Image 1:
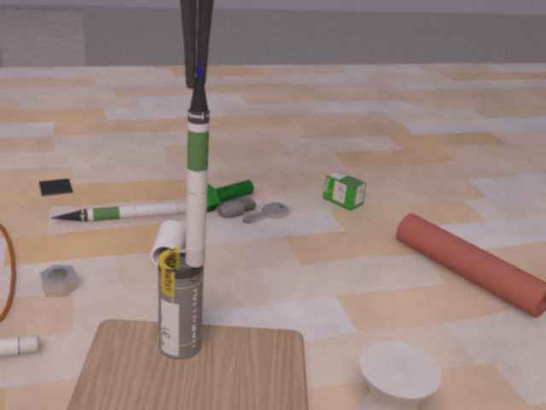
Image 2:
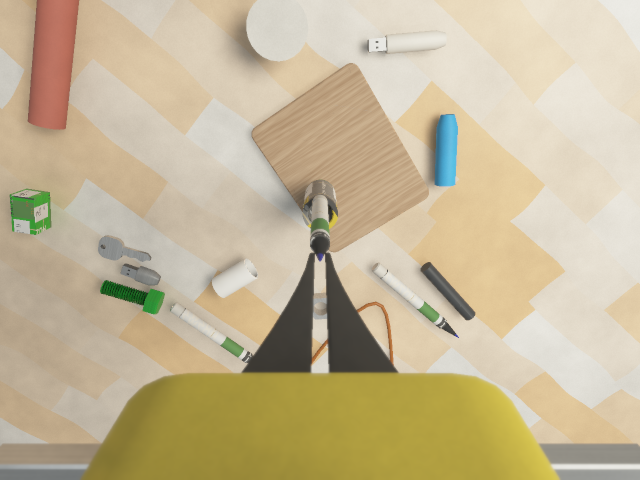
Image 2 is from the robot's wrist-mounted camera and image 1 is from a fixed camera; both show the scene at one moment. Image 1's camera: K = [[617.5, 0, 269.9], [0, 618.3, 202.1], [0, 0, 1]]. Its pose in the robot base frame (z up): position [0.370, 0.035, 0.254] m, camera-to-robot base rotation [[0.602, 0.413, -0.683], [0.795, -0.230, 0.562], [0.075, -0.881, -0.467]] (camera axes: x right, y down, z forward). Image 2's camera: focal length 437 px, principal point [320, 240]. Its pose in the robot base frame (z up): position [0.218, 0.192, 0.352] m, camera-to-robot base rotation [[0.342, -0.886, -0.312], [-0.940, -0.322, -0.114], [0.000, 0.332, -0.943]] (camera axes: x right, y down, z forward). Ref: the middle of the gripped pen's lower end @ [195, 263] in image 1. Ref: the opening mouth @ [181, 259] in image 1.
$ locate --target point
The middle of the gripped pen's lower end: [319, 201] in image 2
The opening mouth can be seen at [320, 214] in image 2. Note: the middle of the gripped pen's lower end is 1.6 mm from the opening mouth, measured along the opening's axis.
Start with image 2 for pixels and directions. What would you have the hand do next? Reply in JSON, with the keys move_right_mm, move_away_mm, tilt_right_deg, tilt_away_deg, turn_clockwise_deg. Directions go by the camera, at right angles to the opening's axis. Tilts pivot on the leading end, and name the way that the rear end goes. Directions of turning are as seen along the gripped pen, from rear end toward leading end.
{"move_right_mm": 0.2, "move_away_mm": 8.8, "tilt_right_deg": 0, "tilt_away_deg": 0, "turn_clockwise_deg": 0}
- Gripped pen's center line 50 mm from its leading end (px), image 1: [197, 170]
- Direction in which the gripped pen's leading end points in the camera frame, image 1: [-0.08, 0.88, 0.47]
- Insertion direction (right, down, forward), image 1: [-0.08, 0.88, 0.47]
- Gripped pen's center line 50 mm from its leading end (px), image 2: [319, 225]
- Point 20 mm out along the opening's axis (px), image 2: [320, 223]
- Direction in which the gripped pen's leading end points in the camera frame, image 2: [0.00, -0.33, 0.94]
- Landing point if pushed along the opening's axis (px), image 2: [319, 201]
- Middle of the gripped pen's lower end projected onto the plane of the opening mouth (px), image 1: [195, 265]
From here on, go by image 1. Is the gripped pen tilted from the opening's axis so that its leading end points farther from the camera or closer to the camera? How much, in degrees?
0°
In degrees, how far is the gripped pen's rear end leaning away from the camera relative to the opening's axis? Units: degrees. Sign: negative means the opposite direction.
0
